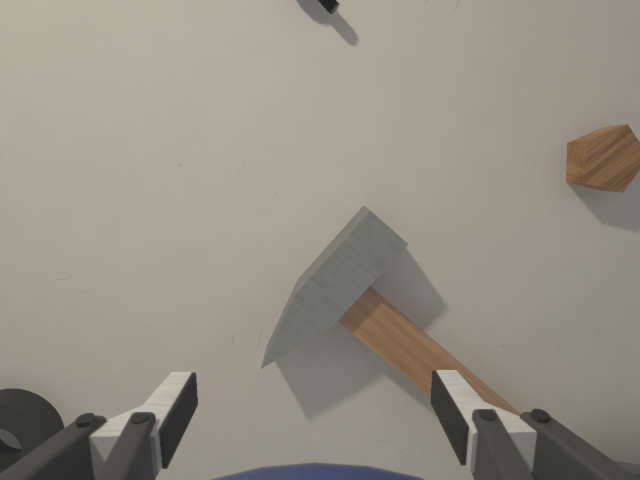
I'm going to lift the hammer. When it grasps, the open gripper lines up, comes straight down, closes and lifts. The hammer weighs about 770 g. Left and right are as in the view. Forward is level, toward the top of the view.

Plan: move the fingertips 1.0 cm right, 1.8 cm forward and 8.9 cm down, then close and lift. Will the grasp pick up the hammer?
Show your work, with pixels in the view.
Open fingertips: (259, 272) and (404, 271)
Their height above the table: 4.1 cm
Way in: clear.
Between the pads: nothing. They close 1.0 cm short of it.
Answer: No.
